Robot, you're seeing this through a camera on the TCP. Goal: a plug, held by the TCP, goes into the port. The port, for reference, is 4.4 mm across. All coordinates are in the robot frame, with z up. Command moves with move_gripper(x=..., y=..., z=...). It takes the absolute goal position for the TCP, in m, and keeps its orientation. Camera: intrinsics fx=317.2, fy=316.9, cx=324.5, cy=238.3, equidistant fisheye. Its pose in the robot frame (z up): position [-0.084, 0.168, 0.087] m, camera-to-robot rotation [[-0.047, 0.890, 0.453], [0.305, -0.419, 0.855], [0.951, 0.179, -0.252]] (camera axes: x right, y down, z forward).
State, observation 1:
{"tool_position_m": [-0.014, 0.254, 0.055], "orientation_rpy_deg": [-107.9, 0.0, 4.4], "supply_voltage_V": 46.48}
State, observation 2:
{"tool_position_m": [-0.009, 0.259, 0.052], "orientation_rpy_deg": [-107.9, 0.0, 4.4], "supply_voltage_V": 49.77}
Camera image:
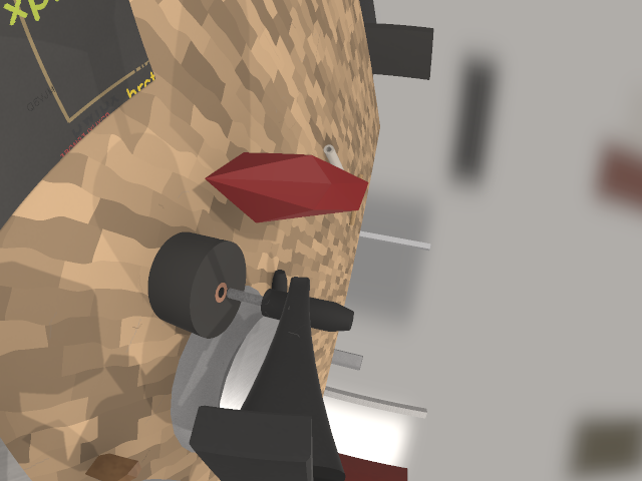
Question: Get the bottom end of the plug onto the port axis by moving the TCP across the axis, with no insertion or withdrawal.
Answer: move_gripper(x=-0.011, y=0.256, z=0.052)
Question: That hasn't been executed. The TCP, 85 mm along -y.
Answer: move_gripper(x=-0.009, y=0.174, z=0.052)
